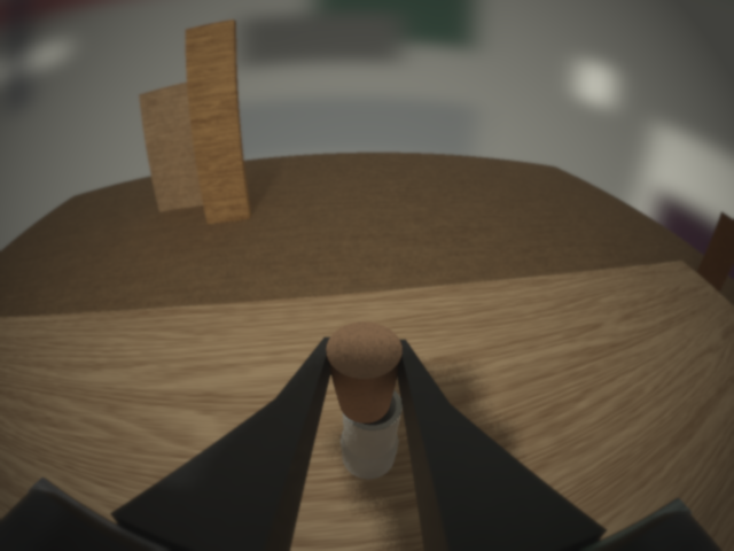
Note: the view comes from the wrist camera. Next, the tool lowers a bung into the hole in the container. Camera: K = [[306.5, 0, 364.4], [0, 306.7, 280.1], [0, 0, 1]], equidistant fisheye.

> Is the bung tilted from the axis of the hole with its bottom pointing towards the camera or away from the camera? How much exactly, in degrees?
Away, 2°

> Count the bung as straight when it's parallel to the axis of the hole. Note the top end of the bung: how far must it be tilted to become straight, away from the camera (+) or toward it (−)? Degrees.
2°

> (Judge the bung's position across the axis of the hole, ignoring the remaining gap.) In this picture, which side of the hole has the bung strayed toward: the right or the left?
It has strayed toward the left.

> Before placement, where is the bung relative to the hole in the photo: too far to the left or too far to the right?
It's too far to the left.

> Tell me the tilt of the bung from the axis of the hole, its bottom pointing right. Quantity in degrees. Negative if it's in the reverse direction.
1

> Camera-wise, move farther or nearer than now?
Farther

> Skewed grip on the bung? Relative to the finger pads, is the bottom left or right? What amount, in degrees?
Right, 1°
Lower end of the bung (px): (364, 401)
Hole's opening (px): (372, 404)
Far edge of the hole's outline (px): (372, 385)
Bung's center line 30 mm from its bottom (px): (364, 357)
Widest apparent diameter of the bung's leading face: 51 px
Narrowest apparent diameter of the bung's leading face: 42 px
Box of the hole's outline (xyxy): [347, 385, 396, 425]
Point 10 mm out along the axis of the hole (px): (372, 393)
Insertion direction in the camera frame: [-0.02, 0.82, 0.57]
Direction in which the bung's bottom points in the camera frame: [0.00, 0.80, 0.59]
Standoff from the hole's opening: 21.6 mm
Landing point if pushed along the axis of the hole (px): (363, 424)
